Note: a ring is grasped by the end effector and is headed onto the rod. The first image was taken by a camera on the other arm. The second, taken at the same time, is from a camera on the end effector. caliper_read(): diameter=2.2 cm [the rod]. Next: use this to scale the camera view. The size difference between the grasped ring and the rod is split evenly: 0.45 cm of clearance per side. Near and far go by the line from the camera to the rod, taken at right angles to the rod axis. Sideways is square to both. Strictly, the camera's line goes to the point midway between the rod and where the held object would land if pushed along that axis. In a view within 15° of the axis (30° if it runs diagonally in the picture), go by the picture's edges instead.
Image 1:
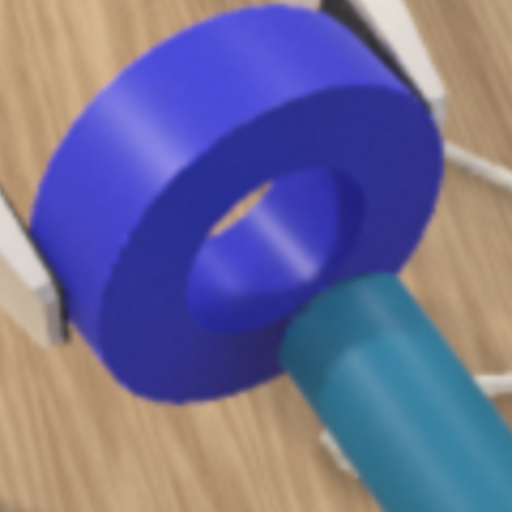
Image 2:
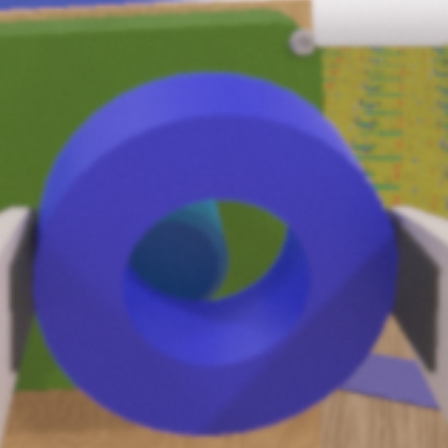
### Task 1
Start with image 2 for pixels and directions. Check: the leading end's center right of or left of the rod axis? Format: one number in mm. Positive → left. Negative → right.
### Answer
-6.8
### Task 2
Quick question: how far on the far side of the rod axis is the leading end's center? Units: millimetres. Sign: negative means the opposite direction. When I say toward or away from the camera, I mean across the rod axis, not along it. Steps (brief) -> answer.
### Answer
Image 2: leading end at x=203, y=227, rod at x=172, y=265
Image 1: leading end at x=277, y=251, rod at x=335, y=313
Let g be the gap along the axis, d the offset away from image 2's camera, and s the offset to the right in image 2
s ≈ 6.8 mm
In image 2 it looks -6.2 mm out along the axis: 0.39 g + 0.92 d - 0.04 s = -6.2
In image 1 it looks 12.1 mm out along the axis: 0.91 g - 0.37 d + 0.2 s = 12.1
Solving: g = 7.8 mm, d = -9.8 mm
Final answer: -9.8
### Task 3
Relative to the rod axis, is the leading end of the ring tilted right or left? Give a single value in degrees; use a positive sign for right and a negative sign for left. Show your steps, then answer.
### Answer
Leading end at x=203, y=227
10 mm back along its center line: x=210, y=254
If it were straight, that would be at x=207, y=247
The difference has a component of 1.2 px right
At about 5.77 px/mm, that's 1.2 / 5.77 = 0.2 mm
Its tail end leans asin(0.2 / 10) = 1° that way, so its leading end points left
Final answer: -1
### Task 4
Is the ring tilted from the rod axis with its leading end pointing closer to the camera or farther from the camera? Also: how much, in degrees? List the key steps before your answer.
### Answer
Leading end at x=203, y=227
10 mm back along its center line: x=210, y=254
If it were straight, that would be at x=207, y=247
The difference has a component of 7.4 px farther from the camera
At about 5.45 px/mm, that's 7.4 / 5.45 = 1.4 mm
Its tail end leans asin(1.4 / 10) = 8° that way, so its leading end points closer to the camera
Final answer: Closer, 8 degrees
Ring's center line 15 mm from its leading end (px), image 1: x=221, y=189
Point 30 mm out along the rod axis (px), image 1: x=231, y=172
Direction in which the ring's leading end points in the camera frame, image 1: [0.53, 0.74, -0.41]
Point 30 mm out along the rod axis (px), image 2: x=180, y=338
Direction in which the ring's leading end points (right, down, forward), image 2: [-0.05, -0.31, 0.95]
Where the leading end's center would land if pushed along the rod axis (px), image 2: x=200, y=212
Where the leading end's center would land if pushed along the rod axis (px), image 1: x=306, y=291
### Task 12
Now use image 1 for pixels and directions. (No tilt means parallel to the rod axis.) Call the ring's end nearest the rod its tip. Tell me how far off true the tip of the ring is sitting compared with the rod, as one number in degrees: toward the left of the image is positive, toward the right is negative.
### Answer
-5°
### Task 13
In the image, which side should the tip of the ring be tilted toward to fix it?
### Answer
Left
